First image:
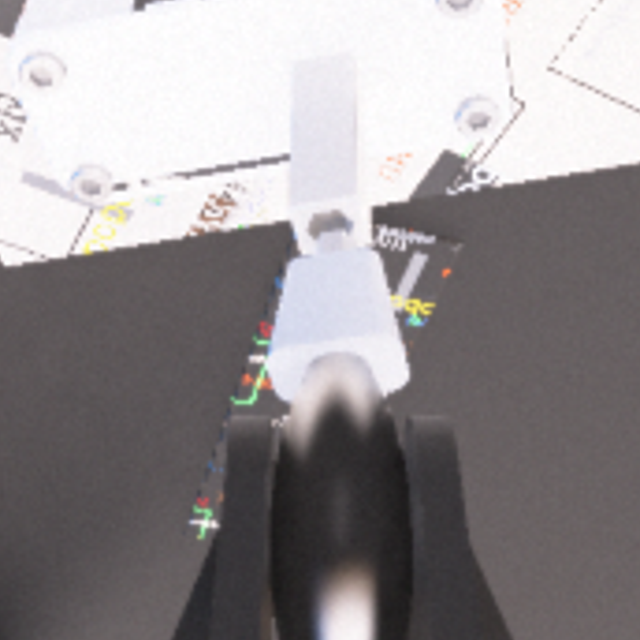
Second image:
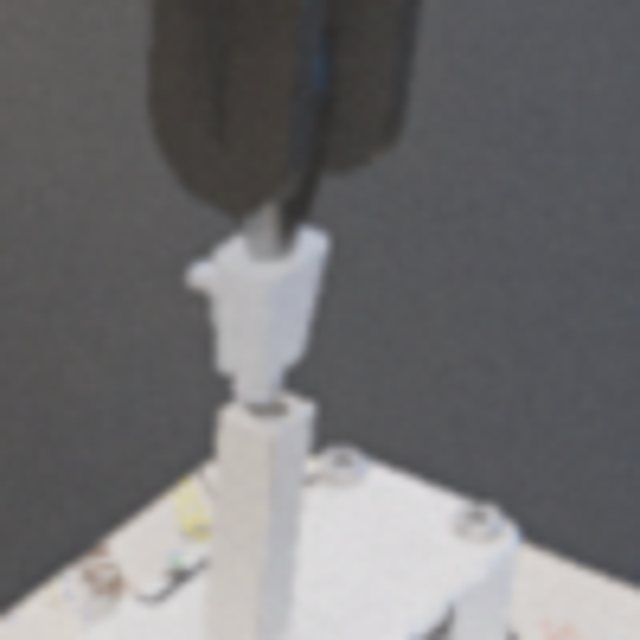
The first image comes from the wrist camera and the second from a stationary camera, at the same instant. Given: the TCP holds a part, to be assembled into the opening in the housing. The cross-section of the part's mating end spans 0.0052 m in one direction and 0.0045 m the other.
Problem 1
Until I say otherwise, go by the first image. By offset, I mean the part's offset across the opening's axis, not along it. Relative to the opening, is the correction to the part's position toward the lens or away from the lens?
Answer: Toward the lens
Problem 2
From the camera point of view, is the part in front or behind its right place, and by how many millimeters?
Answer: Behind, 1.3 mm
